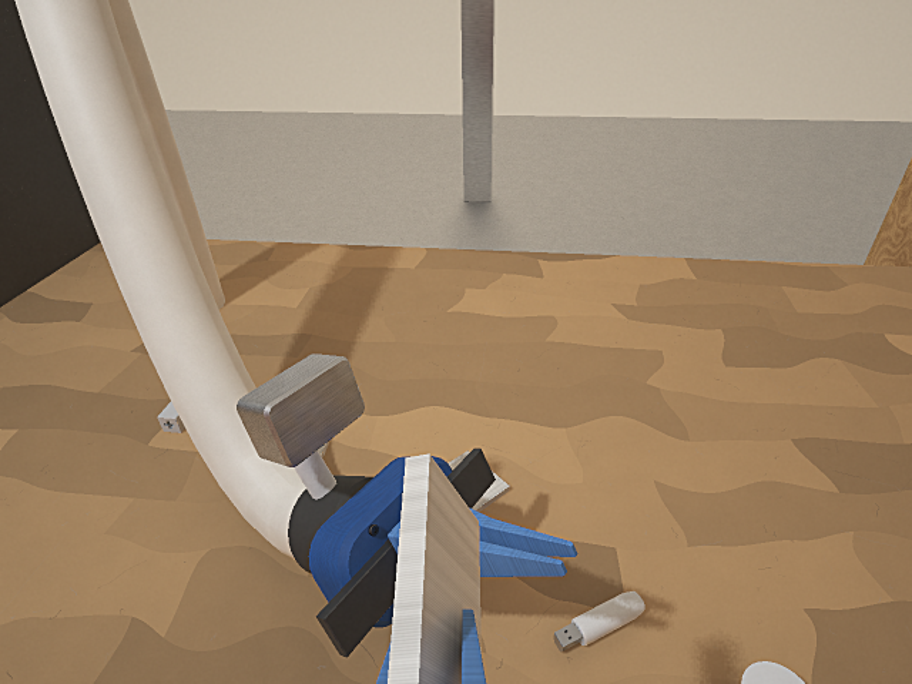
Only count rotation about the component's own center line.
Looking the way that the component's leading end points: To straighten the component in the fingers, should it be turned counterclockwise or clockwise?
clockwise

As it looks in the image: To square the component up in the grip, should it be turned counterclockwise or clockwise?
clockwise

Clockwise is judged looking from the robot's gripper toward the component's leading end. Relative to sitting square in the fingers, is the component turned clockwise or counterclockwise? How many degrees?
18 deg counterclockwise

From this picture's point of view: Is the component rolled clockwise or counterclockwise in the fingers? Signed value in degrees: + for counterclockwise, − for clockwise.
18
